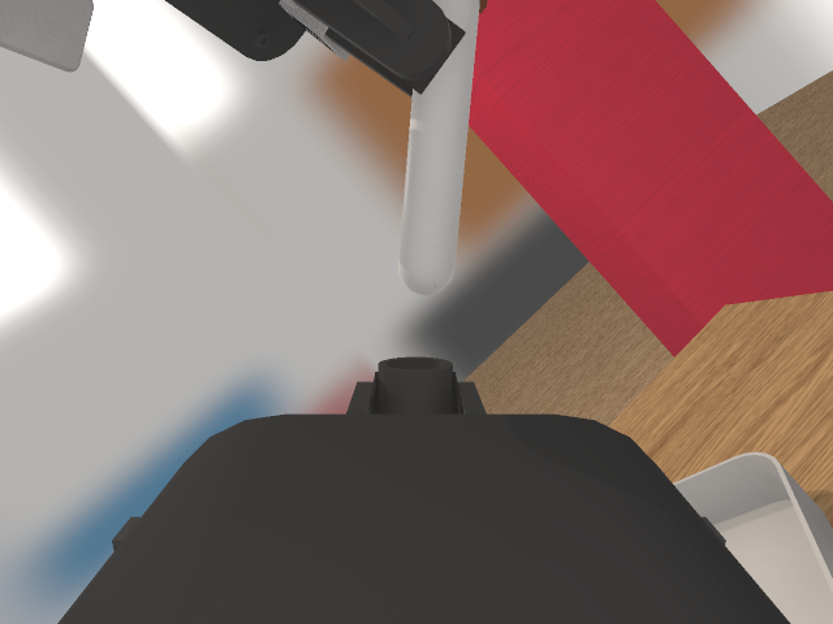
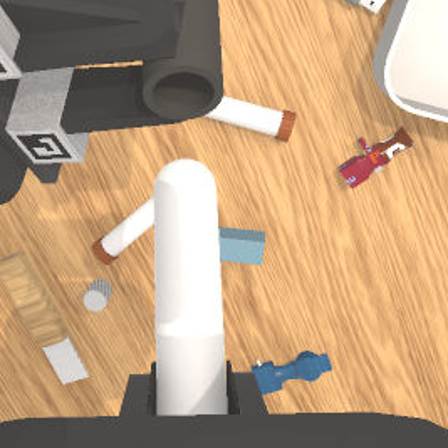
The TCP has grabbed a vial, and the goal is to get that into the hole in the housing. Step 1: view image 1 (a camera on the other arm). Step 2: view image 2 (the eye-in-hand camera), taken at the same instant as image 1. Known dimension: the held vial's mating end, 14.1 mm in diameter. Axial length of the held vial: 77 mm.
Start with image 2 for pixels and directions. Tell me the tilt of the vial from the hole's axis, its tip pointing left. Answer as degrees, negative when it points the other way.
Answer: 0
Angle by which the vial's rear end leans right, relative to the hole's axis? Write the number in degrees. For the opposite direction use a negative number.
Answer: 0
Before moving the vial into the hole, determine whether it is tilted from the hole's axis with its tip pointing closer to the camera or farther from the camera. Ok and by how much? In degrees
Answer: 5 deg closer
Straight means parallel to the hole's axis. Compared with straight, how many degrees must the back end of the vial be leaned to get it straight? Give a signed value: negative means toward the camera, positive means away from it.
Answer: -5°
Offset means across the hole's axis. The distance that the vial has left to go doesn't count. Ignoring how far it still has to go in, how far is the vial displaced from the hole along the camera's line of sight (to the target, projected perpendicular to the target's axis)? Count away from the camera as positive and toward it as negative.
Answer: +2.3 mm
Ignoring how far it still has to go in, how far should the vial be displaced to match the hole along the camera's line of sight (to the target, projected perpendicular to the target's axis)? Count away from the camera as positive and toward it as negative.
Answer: -2.3 mm
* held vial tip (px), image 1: [423, 294]
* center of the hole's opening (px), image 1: [415, 363]
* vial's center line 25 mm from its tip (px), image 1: [432, 193]
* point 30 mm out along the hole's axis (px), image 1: [415, 245]
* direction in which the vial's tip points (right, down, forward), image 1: [-0.09, 0.99, 0.10]
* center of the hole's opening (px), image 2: [183, 94]
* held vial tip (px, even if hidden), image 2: [184, 163]
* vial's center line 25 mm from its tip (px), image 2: [187, 266]
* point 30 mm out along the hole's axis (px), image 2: [186, 204]
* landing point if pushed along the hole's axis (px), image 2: [182, 100]
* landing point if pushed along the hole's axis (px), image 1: [423, 364]
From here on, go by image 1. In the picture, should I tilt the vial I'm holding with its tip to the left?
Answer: No
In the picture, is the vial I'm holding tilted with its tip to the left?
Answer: Yes
